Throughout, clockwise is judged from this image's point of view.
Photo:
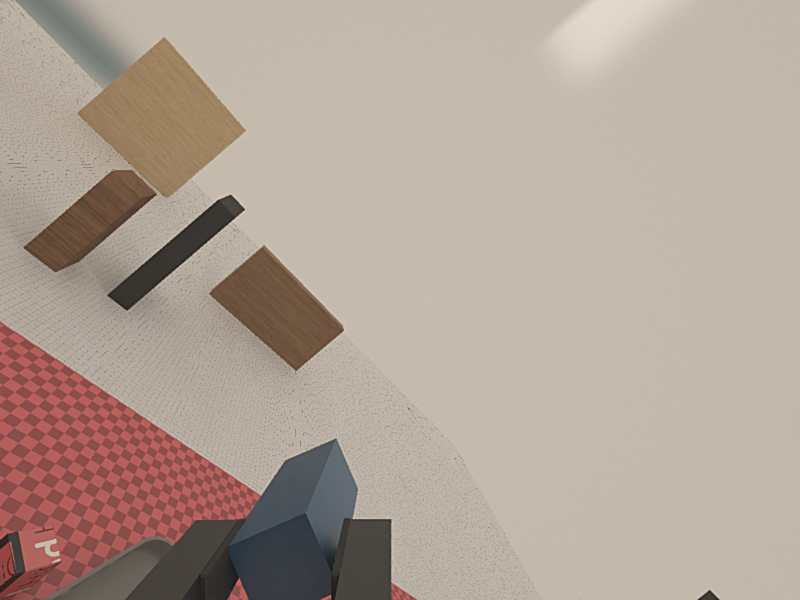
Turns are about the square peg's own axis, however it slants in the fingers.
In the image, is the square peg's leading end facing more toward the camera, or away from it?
Away
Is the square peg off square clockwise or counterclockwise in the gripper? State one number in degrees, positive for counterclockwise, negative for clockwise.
23
